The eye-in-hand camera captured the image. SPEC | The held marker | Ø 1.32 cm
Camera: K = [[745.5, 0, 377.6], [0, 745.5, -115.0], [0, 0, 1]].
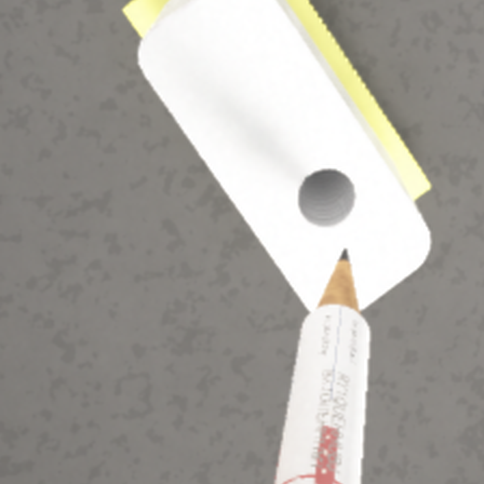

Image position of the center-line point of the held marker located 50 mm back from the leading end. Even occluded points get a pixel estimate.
x=319, y=464
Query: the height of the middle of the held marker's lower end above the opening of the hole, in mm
8.7 mm
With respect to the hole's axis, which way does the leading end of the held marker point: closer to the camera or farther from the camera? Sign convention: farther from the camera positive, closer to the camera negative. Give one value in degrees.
-9
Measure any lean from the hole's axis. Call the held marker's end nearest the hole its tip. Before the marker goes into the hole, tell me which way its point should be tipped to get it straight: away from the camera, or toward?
Away
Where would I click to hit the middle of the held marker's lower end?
x=345, y=249
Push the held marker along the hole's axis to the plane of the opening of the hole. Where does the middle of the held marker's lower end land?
x=341, y=231
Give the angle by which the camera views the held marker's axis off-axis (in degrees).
39°
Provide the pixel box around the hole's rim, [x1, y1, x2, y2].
[297, 168, 356, 227]
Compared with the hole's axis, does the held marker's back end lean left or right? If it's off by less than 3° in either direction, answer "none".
Left
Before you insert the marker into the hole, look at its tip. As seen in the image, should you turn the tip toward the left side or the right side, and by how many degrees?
The left side, 14 degrees
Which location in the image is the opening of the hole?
x=327, y=198
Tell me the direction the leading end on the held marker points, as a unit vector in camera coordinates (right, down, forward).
[0.04, -0.21, 0.98]
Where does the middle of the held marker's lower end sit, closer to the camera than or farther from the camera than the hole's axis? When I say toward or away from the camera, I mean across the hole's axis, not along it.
Farther
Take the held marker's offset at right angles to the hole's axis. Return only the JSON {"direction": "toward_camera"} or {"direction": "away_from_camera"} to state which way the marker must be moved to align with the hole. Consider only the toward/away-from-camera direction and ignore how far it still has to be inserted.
{"direction": "toward_camera"}
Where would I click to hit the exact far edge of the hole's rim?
x=333, y=226
